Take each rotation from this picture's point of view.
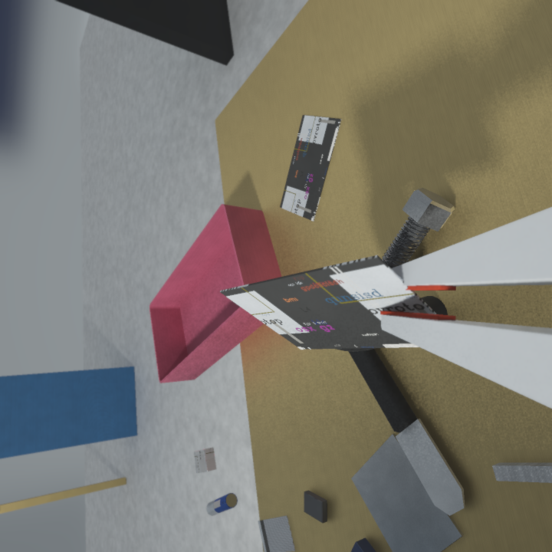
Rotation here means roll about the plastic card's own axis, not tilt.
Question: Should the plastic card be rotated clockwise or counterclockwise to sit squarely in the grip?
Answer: Counterclockwise

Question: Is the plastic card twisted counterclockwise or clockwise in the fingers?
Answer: Clockwise
